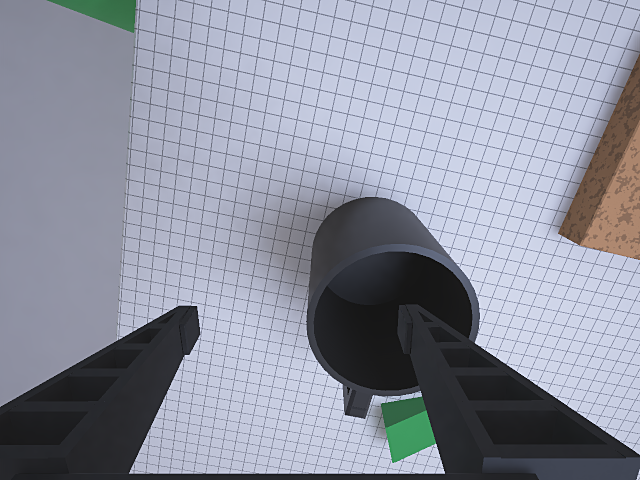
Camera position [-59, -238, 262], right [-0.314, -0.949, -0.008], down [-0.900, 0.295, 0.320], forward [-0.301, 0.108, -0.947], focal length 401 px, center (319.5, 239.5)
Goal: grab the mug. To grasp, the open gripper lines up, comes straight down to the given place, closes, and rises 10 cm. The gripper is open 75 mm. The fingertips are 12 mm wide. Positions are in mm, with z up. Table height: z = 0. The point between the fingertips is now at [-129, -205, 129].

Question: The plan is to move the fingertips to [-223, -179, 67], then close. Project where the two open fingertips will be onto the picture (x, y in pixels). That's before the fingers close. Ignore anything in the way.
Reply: [253, 410] and [377, 409]

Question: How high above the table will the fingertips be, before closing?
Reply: 67 mm

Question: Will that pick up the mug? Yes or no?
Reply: No

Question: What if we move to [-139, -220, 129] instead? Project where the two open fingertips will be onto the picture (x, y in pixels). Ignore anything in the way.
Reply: [246, 330] and [443, 330]

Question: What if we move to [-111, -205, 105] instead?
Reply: [198, 254] and [376, 253]

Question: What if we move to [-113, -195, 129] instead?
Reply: [155, 290] and [359, 289]

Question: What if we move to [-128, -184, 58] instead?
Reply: [200, 264] and [337, 263]

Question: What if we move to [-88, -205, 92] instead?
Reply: [185, 197] and [358, 195]

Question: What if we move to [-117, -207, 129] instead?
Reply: [190, 290] and [394, 289]

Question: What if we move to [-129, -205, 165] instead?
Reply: [162, 383] and [420, 382]

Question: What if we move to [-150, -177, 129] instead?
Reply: [156, 382] and [343, 382]
